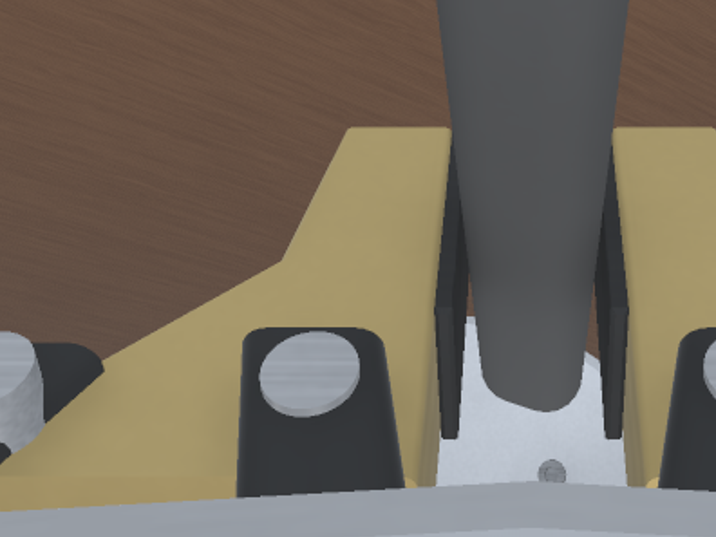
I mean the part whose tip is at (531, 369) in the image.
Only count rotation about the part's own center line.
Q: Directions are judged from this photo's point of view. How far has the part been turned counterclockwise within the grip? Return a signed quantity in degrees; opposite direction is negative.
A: -18
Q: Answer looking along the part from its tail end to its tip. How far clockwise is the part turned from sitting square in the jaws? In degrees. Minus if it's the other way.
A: 18
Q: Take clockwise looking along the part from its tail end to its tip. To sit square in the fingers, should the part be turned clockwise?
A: No
